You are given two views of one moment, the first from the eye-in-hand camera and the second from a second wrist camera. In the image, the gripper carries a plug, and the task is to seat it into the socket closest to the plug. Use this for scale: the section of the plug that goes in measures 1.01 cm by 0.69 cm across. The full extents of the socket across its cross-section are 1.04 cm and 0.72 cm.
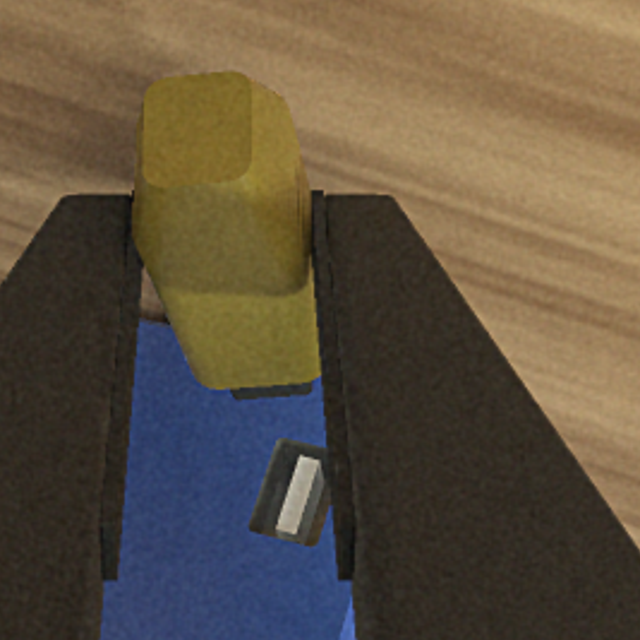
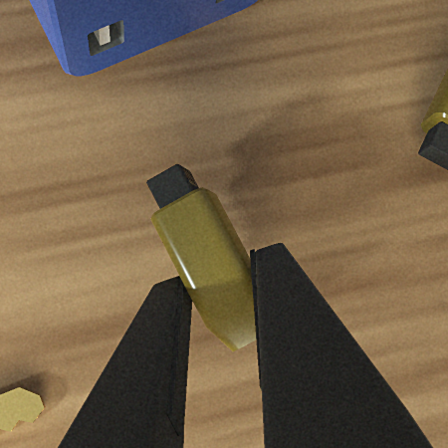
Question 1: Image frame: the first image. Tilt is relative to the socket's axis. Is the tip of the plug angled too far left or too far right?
Too far right

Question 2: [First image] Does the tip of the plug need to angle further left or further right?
Further left

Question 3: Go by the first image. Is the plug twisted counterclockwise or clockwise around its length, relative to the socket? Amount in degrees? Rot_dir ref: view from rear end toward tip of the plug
counterclockwise, 18 degrees

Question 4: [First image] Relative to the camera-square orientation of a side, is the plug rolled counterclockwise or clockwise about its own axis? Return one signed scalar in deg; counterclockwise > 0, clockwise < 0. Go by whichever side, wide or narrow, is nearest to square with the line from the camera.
-16

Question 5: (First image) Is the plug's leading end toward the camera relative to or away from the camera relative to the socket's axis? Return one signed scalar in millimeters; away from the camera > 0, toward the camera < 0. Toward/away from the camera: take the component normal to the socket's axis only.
+0.7

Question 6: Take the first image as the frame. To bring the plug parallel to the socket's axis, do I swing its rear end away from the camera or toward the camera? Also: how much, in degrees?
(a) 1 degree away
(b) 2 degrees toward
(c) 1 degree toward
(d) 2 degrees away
d

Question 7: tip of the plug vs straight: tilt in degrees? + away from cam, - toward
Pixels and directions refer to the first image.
+2°
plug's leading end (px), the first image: [272, 345]
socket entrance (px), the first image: [296, 491]
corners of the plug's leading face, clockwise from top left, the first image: [232, 296], [310, 289], [313, 395], [232, 401]
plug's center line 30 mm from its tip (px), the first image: [208, 161]
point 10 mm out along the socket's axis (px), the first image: [284, 447]
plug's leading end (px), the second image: [168, 175]
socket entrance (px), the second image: [106, 38]
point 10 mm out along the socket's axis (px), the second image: [129, 85]
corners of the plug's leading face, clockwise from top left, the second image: [145, 181], [177, 162], [190, 170], [159, 187]
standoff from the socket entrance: 28.3 mm
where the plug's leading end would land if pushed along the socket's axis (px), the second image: [102, 42]
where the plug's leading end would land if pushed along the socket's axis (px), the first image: [308, 481]
